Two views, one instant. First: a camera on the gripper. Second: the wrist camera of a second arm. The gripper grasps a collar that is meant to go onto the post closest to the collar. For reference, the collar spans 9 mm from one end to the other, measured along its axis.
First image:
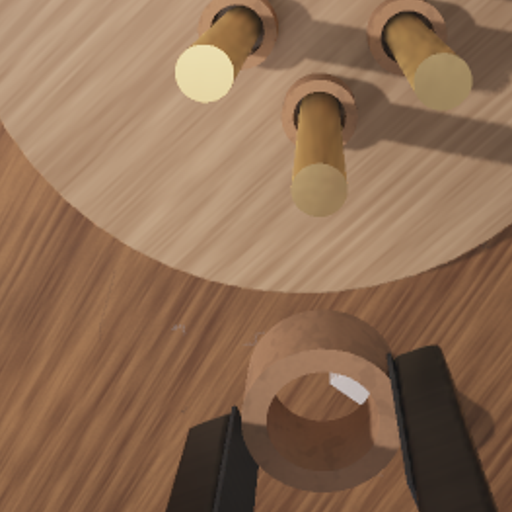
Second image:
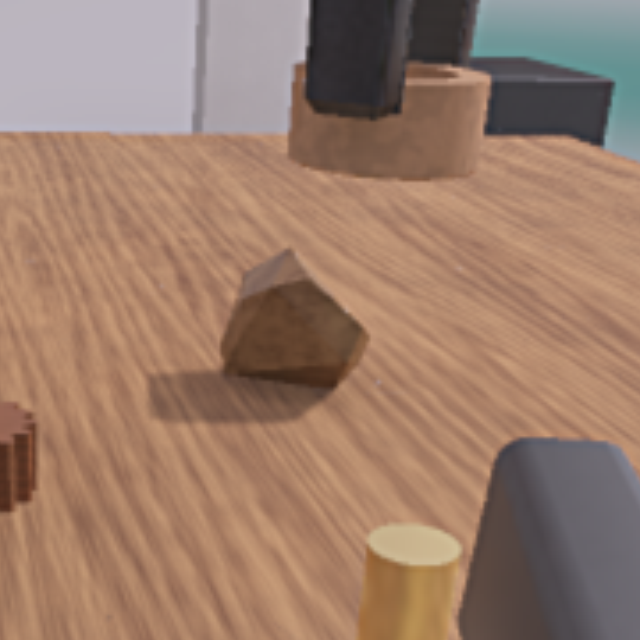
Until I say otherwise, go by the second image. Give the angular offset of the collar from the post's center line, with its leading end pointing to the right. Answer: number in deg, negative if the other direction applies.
-0.1
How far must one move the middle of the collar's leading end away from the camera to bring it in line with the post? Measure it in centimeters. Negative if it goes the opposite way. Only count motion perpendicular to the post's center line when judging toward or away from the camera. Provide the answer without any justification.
-0.6
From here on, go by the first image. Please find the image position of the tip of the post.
x=319, y=190
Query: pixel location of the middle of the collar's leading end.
x=322, y=375
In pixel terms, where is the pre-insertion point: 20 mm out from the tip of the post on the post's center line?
x=319, y=236
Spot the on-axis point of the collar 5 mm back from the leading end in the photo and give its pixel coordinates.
x=322, y=400
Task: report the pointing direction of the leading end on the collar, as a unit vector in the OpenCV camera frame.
[0.00, -0.22, 0.98]
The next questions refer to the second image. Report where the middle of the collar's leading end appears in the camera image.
x=381, y=162
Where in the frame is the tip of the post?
x=414, y=544
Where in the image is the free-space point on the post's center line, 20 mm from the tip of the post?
x=436, y=380
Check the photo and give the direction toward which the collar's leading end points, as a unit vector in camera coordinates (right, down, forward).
[-0.04, 0.89, 0.45]
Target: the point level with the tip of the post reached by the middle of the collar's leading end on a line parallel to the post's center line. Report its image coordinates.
x=343, y=515
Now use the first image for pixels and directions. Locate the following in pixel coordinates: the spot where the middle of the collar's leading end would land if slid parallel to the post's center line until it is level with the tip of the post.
x=321, y=240
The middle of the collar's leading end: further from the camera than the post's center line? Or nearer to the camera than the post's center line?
Further
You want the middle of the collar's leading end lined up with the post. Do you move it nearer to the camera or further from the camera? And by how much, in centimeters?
Nearer, 1.0 cm
